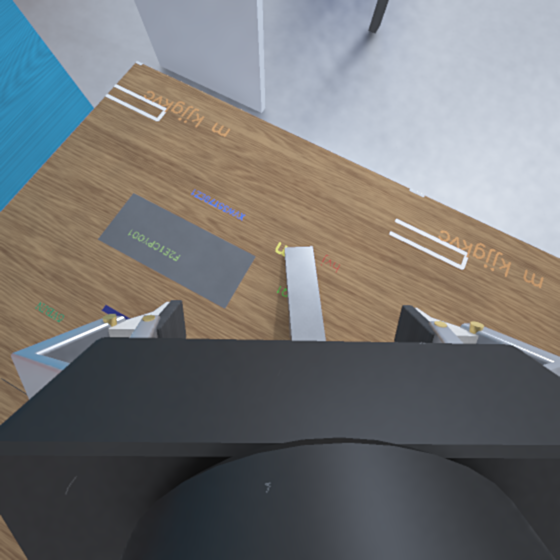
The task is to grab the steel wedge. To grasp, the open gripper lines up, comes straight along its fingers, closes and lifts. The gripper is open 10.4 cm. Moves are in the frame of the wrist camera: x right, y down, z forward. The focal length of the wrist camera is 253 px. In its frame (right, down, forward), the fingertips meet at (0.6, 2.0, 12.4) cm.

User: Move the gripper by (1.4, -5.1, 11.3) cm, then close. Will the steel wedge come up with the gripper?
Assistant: No.
